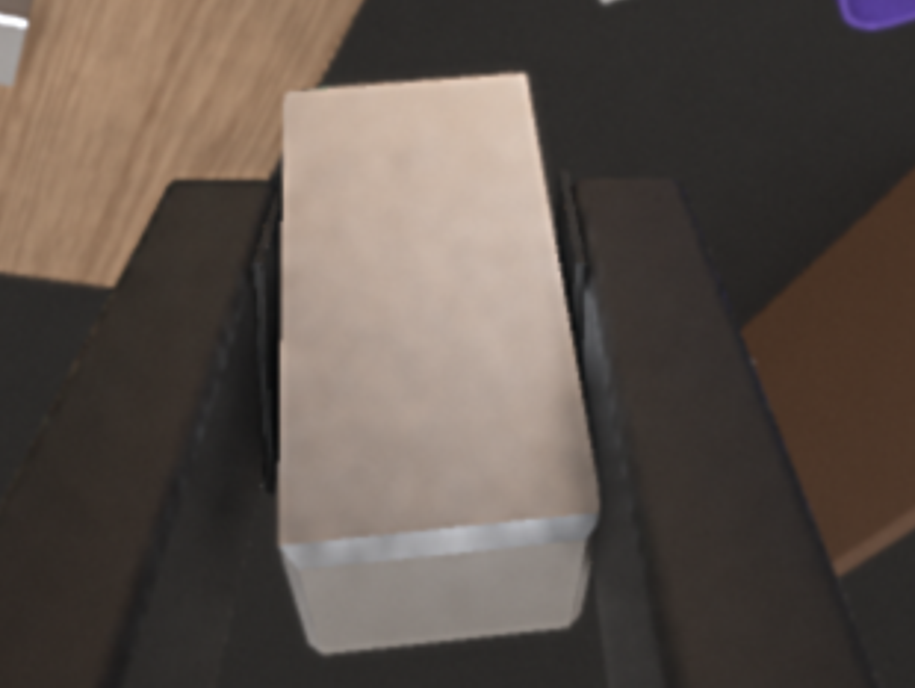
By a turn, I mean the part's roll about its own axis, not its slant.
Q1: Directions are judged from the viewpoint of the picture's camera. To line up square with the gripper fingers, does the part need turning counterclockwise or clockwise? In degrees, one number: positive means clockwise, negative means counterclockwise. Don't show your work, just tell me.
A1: 0
